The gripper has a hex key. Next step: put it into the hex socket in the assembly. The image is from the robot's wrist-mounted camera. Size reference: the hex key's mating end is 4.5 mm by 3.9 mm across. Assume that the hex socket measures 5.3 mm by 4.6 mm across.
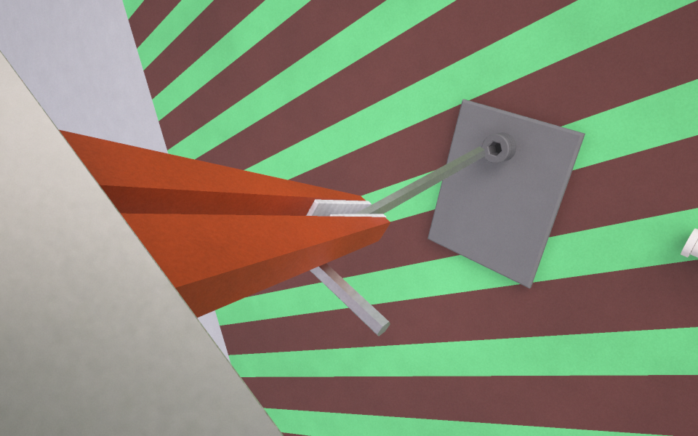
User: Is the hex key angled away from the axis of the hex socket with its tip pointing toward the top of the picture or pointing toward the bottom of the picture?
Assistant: up
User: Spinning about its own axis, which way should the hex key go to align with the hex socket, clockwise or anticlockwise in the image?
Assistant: It should go anticlockwise.
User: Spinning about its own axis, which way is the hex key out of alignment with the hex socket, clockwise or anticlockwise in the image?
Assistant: It's out clockwise.
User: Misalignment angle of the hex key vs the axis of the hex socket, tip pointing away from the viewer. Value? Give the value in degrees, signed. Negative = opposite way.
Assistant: -8
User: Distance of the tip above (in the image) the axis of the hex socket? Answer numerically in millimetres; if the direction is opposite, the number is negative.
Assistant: -0.2
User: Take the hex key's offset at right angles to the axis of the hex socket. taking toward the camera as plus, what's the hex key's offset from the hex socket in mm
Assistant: -1.2 mm
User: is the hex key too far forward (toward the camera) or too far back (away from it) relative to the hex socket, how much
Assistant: too far back, 1.2 mm
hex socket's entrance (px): [494, 148]
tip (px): [480, 152]
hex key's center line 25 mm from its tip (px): [437, 176]
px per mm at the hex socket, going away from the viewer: 2.6
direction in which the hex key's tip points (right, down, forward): [0.70, -0.38, 0.60]
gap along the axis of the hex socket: 8.2 mm
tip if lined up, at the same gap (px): [483, 151]
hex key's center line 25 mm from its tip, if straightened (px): [442, 160]
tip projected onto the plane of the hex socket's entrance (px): [491, 150]
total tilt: 13°
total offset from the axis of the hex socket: 1.2 mm
